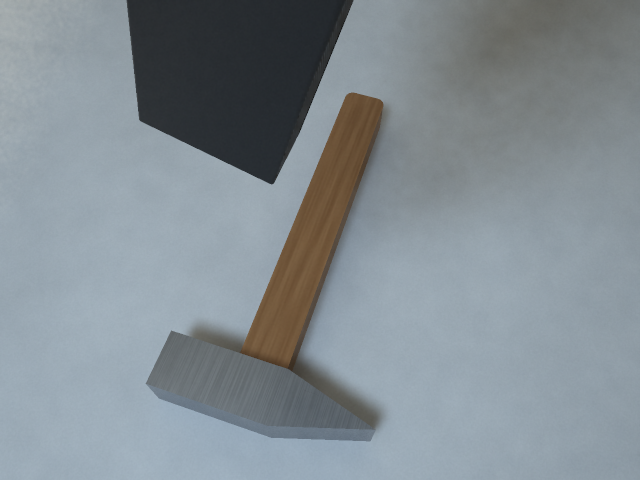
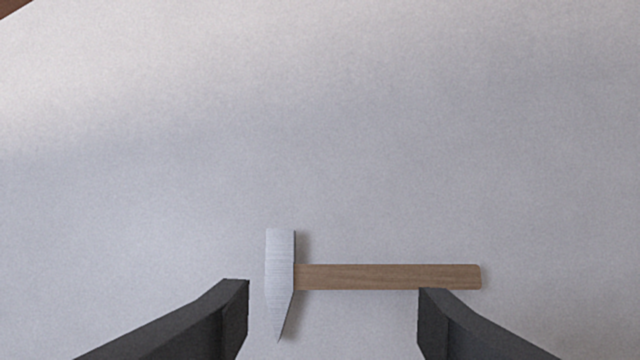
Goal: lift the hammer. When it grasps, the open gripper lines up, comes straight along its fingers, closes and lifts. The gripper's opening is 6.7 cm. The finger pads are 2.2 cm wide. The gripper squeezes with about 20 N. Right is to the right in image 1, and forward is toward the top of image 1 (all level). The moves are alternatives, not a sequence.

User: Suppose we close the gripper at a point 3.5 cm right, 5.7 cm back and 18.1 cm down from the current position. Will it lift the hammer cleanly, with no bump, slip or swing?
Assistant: No.

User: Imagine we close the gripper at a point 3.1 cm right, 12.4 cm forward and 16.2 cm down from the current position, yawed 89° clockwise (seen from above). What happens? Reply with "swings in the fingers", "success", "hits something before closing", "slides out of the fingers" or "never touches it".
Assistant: swings in the fingers

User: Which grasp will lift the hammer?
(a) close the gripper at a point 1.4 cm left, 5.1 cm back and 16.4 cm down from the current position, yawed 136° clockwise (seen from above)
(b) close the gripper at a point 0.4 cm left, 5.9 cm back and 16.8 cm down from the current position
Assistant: (b)

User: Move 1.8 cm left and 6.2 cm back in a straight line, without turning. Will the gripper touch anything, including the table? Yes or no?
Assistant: No

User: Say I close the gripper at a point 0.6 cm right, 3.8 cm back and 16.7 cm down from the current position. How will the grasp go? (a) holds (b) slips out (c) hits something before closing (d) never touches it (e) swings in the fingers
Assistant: a

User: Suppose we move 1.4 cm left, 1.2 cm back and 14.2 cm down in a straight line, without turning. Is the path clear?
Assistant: Yes

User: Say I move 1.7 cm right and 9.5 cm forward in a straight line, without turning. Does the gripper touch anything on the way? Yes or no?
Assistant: No
